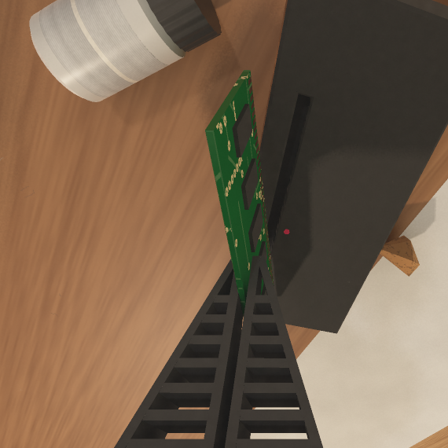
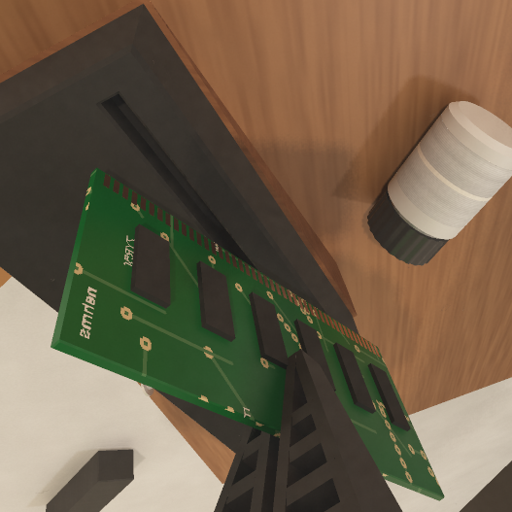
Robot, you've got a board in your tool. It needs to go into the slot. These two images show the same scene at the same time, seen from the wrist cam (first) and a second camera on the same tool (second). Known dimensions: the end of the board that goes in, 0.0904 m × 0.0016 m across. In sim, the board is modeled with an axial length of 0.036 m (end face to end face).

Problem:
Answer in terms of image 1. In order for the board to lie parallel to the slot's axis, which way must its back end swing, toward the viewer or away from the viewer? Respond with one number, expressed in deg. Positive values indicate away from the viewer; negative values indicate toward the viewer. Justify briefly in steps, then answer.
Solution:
Leading end at [264, 218]
30 mm back along its center line: [246, 282]
If it were straight, that would be at [251, 283]
The difference has a component of 0.4 px toward the viewer
At about 2.48 px/mm, that's 0.4 / 2.48 = 0.2 mm
Its back end leans asin(0.2 / 30) = 0° that way
Answer: 0

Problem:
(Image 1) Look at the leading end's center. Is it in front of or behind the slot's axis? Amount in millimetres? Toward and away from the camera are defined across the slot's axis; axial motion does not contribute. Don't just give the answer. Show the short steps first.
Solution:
Image 1: leading end at [264, 218], slot at [272, 228]
Image 2: leading end at [264, 277], slot at [236, 257]
Let g be the gap along the axis, d the offset away from image 1's camera, and s the offset to the right in image 1
s ≈ -3.2 mm
In image 1 it looks -2.5 mm out along the axis: 0.62 g + 0.78 d + 0.01 s = -2.5
In image 2 it looks 5.4 mm out along the axis: 0.7 g - 0.64 d + 0.31 s = 5.4
Solving: g = 3.6 mm, d = -6.0 mm
Answer: 6.0 mm in front

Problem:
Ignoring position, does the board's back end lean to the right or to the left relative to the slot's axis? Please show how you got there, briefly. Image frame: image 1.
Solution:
Leading end at [264, 218]
30 mm back along its center line: [246, 282]
If it were straight, that would be at [251, 283]
The difference has a component of 4.3 px to the left
At about 3.69 px/mm, that's 4.3 / 3.69 = 1.2 mm
Its back end leans asin(1.2 / 30) = 2° that way, so its leading end points to the right
Answer: left

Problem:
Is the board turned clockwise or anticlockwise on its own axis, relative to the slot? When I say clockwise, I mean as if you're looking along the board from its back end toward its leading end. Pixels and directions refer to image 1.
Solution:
anticlockwise
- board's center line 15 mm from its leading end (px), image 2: [277, 333]
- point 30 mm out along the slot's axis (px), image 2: [253, 382]
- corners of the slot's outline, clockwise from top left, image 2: [101, 106], [119, 96], [323, 354], [311, 359]
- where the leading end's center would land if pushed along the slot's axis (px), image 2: [261, 266]
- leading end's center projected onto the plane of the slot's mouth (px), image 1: [265, 212]
